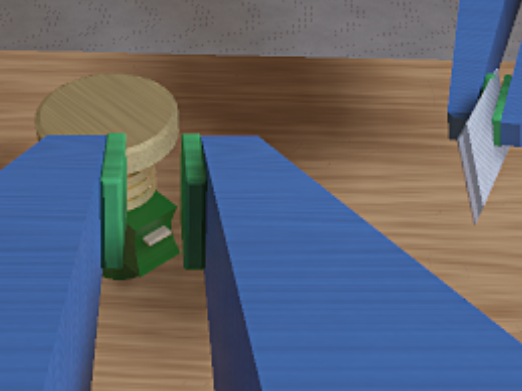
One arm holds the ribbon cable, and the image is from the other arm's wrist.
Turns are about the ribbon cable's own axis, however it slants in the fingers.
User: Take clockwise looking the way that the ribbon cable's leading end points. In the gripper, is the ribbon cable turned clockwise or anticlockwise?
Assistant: Clockwise

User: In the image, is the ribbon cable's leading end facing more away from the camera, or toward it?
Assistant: Toward

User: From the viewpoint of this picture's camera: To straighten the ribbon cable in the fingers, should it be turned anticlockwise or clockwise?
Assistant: Clockwise
